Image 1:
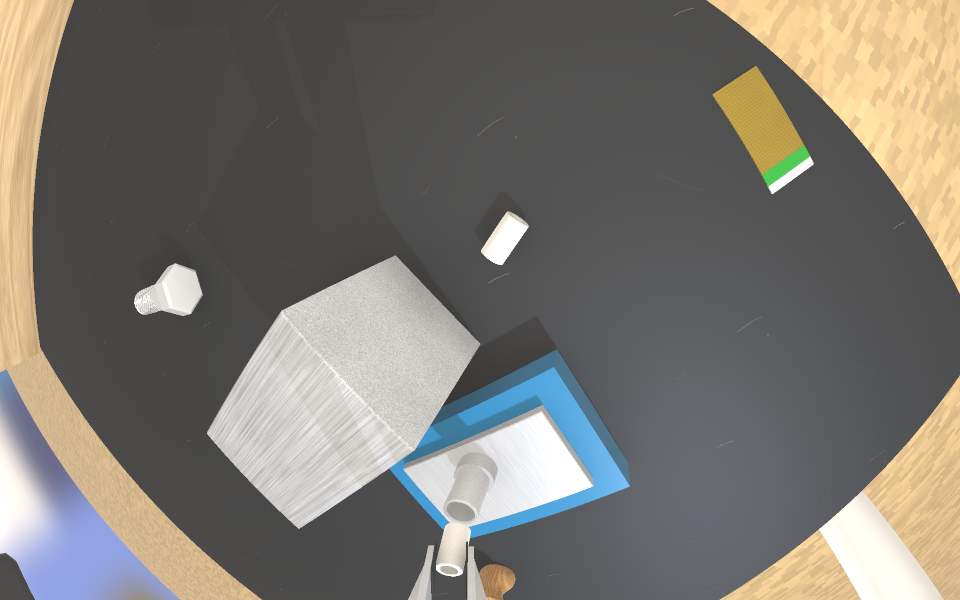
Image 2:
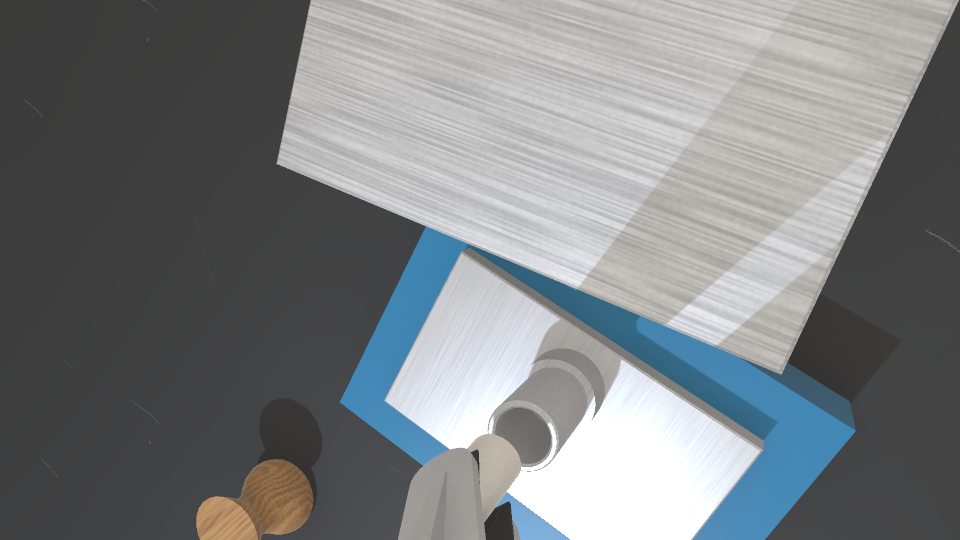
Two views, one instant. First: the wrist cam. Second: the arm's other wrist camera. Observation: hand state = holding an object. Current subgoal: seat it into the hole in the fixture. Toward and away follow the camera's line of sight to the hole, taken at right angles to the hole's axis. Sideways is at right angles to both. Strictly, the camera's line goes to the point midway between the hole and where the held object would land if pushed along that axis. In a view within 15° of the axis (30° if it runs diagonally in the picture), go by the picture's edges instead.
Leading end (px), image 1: (457, 530)
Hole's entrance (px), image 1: (460, 512)
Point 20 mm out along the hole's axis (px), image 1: (446, 545)
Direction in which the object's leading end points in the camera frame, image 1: [0.14, -0.42, 0.90]
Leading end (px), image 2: (495, 458)
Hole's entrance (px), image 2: (521, 436)
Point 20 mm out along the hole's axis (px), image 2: (485, 478)
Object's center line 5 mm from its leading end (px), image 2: (484, 472)
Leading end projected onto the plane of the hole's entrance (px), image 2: (507, 445)
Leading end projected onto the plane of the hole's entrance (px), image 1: (462, 519)
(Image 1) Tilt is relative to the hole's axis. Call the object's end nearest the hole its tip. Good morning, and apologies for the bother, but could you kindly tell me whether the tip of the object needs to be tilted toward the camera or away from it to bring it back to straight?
Away
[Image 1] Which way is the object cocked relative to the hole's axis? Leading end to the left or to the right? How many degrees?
Left, 7°
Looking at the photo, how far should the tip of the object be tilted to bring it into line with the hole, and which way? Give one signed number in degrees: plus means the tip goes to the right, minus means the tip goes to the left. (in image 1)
7°
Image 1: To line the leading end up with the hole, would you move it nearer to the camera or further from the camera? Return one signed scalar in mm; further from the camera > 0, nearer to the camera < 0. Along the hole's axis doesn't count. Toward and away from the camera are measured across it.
-3.7
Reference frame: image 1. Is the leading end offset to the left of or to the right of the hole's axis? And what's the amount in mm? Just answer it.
Right, 1.8 mm
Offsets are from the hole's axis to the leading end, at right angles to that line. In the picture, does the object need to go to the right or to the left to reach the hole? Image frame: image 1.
It needs to go to the left.
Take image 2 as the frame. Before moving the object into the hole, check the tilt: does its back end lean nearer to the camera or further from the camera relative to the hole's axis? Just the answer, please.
Further
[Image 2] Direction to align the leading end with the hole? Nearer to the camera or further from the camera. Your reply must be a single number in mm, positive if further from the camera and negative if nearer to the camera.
-4.0
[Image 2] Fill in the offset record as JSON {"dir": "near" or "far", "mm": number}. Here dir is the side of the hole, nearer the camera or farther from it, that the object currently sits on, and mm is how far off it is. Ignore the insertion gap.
{"dir": "far", "mm": 4.0}
